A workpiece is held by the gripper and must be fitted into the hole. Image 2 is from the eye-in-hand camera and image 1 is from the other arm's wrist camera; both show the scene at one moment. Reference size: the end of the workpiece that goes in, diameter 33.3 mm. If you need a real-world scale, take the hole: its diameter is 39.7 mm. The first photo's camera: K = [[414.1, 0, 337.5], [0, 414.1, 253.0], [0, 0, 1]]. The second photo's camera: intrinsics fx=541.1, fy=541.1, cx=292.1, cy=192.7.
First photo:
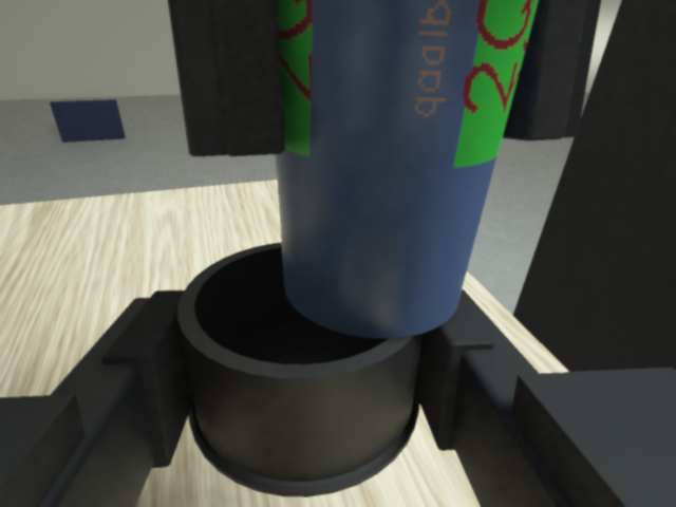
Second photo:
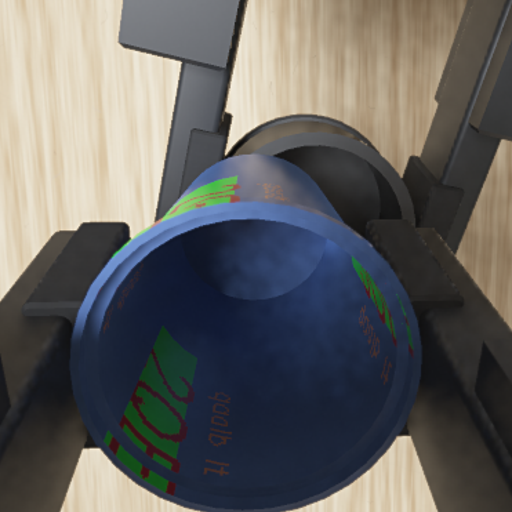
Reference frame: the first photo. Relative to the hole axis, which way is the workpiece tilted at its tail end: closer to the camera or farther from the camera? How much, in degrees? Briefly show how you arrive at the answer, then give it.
Tip at (370,283)
30 mm back along its center line: (385,124)
If it were straight, that would be at (381,124)
The difference has a component of 0.2 px farther from the camera
At about 1.23 px/mm, that's 0.2 / 1.23 = 0.2 mm
Its tail end leans asin(0.2 / 30) = 0° that way
So: 0°
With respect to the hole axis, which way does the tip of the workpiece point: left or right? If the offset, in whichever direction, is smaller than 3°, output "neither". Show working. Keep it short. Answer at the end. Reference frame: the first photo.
Tip at (370,283)
30 mm back along its center line: (385,124)
If it were straight, that would be at (381,124)
The difference has a component of 3.8 px right
At about 6.21 px/mm, that's 3.8 / 6.21 = 0.6 mm
Its tail end leans asin(0.6 / 30) = 1° that way, so its tip points left
So: neither
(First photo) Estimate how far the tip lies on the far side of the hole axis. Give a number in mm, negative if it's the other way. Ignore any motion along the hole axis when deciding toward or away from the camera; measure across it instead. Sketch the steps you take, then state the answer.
The first photo: tip at (370,283), hole at (304,291)
The second photo: tip at (254,230), hole at (313,235)
Let g be the gap along the axis, d the offset away from the first photo's camera, and s the offset to the right in the first photo
s ≈ 12.7 mm
In the first photo it looks 1.2 mm out along the axis: 0.84 g + 0.53 d - 0.05 s = 1.2
In the second photo it looks -11.5 mm across the axis (right is positive): -0.63 d - 0.78 s = -11.5
Solving: g = 0.6 mm, d = 2.5 mm
So: 2.5
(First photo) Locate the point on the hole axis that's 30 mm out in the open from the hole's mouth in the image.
(301,128)
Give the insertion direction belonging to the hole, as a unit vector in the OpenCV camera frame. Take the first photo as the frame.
[-0.02, 0.89, 0.46]
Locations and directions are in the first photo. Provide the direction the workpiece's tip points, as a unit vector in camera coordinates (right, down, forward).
[-0.04, 0.89, 0.45]
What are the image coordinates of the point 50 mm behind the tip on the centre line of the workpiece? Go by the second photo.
(249,351)
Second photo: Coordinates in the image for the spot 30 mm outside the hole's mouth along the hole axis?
(334,292)
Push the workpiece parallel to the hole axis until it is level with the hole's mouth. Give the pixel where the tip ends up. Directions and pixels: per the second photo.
(254,229)
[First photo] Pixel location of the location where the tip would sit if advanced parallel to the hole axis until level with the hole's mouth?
(370,286)
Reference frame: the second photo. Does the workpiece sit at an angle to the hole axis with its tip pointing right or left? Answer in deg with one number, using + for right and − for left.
1
